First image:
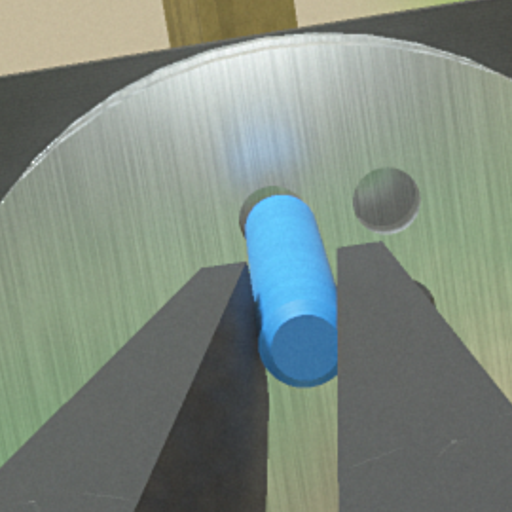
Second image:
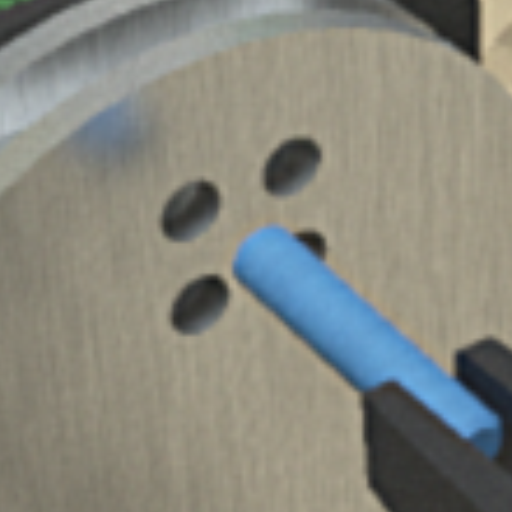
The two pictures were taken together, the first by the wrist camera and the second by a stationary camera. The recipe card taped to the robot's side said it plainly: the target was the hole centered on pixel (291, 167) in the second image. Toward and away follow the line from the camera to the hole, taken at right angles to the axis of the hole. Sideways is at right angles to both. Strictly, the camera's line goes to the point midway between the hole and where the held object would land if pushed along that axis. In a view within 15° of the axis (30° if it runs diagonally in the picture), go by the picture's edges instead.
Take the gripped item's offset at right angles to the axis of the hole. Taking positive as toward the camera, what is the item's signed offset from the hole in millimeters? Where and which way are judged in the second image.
+9.5 mm
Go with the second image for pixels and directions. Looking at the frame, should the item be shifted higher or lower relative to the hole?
Higher
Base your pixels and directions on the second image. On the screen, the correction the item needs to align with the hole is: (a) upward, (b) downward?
(a) upward
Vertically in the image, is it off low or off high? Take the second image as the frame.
Low
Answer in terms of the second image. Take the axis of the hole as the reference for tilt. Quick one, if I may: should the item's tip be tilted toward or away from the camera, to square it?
Away
